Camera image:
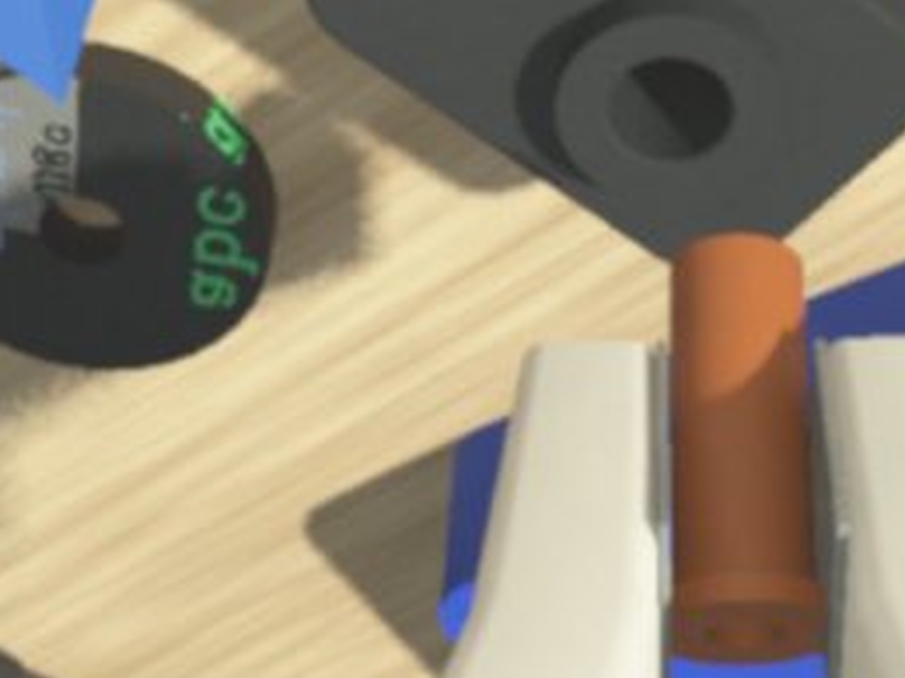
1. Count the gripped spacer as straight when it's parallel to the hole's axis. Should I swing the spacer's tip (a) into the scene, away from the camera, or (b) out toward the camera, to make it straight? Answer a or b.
a
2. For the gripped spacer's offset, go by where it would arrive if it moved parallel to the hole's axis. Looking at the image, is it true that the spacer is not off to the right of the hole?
No
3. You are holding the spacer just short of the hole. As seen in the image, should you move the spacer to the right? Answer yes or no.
No
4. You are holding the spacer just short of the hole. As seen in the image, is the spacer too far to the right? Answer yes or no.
Yes
